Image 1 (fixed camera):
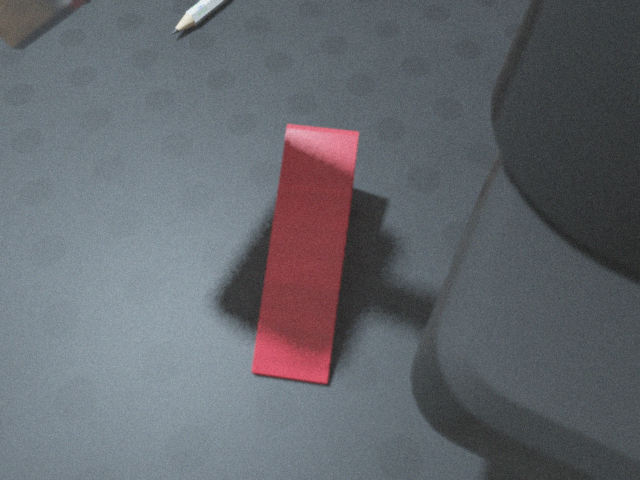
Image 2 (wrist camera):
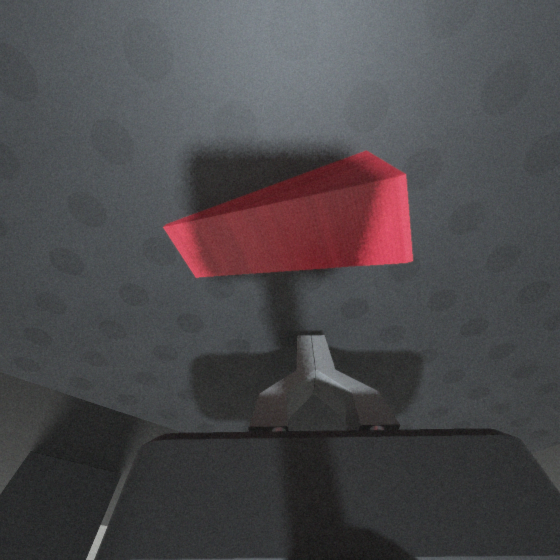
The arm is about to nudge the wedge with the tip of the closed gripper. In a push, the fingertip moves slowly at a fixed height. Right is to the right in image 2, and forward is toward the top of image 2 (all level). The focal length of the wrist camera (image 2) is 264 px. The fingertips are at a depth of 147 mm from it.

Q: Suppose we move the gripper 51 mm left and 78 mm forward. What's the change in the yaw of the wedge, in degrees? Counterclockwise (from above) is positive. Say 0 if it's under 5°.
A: -43

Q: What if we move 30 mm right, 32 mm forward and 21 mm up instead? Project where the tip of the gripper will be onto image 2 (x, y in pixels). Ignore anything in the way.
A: (391, 335)

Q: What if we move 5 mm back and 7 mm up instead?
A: (310, 363)
